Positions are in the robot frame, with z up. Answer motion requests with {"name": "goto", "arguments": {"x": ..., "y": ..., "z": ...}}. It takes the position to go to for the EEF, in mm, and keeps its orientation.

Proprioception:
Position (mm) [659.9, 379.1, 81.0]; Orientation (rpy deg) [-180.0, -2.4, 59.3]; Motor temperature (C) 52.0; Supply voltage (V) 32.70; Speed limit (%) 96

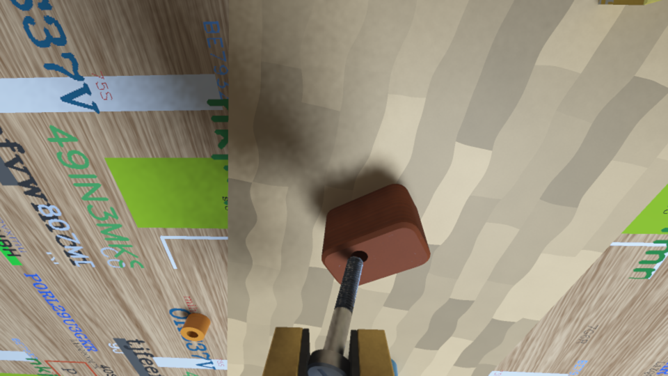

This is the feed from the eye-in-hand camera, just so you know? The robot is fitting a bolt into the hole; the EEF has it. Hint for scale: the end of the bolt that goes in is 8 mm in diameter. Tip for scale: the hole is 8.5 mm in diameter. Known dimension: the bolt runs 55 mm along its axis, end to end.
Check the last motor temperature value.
52.0 C

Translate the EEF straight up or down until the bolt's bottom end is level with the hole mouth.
{"name": "goto", "arguments": {"x": 659.9, "y": 379.1, "z": 79.1}}
